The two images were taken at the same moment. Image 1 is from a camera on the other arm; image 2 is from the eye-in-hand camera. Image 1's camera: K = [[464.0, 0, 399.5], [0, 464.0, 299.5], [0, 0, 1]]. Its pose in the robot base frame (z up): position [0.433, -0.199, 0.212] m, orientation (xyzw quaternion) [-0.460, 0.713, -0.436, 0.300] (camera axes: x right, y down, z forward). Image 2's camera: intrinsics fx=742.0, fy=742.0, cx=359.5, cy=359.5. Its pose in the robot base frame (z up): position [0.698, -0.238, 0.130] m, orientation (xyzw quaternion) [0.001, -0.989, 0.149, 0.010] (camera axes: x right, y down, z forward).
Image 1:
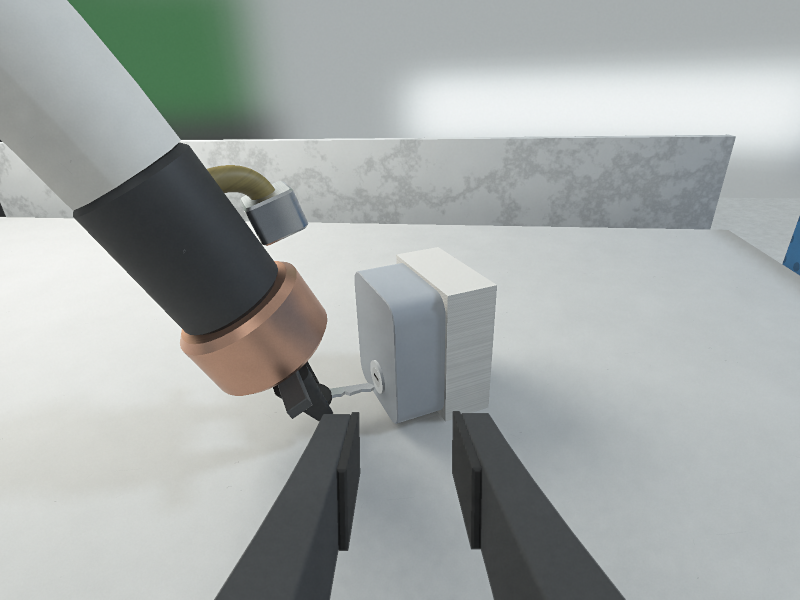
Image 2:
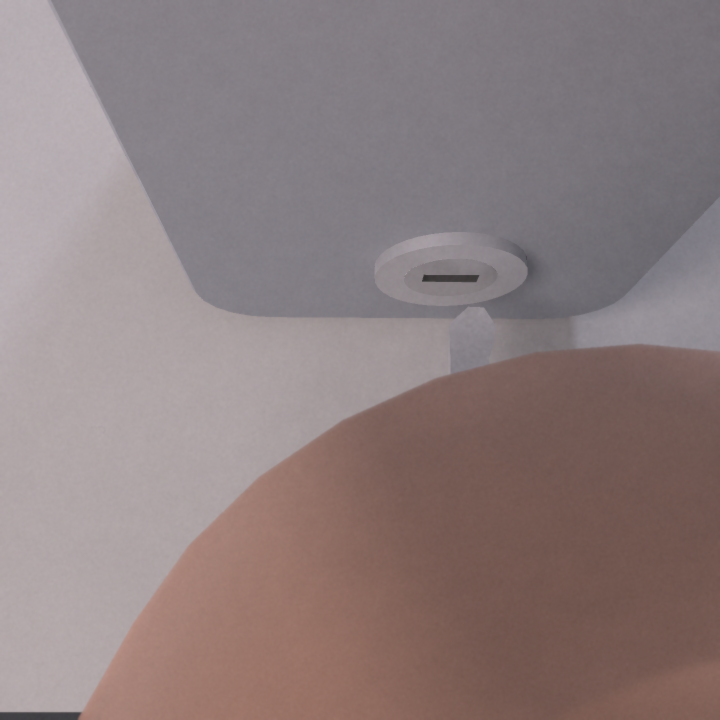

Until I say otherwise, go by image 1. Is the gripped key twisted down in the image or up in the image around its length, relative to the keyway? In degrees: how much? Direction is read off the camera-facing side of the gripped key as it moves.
0 degrees
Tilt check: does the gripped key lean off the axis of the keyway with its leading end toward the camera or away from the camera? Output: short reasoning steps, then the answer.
If it were straight, the gripped key would be seen about 75° from end-on
It's seen about 74° from end-on
Its rear end leans 75 - 74 = 1° toward the camera, so its leading end points away from the camera
=> Away
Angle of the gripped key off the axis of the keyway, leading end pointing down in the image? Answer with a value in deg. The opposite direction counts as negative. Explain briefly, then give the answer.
Leading end at (373, 387)
30 mm back along its center line: (330, 393)
If it were straight, that would be at (331, 399)
The difference has a component of 5.3 px up in the image
At about 1.54 px/mm, that's 5.3 / 1.54 = 3.4 mm
Its rear end leans asin(3.4 / 30) = 7° that way, so its leading end points down in the image
=> 7
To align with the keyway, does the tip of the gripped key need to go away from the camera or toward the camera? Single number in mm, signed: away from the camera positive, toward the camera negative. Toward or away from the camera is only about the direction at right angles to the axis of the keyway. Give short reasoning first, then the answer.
Image 1: leading end at (373, 387), keyway at (376, 377)
Image 2: leading end at (474, 310), keyway at (450, 278)
Let g be the gap along the axis, d the offset away from image 1's camera, and s the offset downward in image 1
s ≈ 6.1 mm
In image 1 it looks 3.2 mm out along the axis: 0.97 g + 0.26 d = 3.2
In image 2 it looks 3.6 mm across the axis (right is positive): -0.88 d + 0.48 s = 3.6
Solving: g = 3.5 mm, d = -0.8 mm
=> 0.8
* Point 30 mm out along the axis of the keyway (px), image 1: (333, 388)
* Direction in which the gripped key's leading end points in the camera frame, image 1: [0.93, -0.08, 0.35]
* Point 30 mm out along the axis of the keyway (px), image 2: (458, 475)
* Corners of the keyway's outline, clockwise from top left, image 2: (423, 274), (479, 274), (476, 282), (421, 281)
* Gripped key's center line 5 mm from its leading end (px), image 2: (475, 339)
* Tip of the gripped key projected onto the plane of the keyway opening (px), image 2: (473, 289)
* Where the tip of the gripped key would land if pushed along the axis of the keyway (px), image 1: (378, 385)
